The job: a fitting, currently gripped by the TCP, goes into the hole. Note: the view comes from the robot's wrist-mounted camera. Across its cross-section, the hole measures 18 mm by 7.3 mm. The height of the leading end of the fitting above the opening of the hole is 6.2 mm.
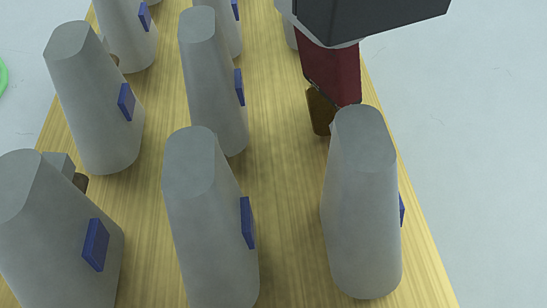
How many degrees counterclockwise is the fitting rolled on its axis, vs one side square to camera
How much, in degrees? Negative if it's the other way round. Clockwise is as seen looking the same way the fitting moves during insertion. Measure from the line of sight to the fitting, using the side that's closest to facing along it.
30
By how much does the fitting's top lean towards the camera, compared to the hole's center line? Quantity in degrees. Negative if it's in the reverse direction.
7
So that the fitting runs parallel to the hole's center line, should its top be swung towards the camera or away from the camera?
away
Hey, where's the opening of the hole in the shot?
[325, 107]
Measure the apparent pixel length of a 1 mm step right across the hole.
4.1
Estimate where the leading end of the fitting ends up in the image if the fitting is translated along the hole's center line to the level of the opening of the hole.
[332, 108]
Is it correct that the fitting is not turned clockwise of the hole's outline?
Yes
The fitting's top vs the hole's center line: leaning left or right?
left
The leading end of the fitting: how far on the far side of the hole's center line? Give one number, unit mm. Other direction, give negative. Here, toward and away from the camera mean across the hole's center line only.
-0.3
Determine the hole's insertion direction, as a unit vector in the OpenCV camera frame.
[0.06, 0.70, 0.71]
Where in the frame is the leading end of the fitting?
[331, 88]
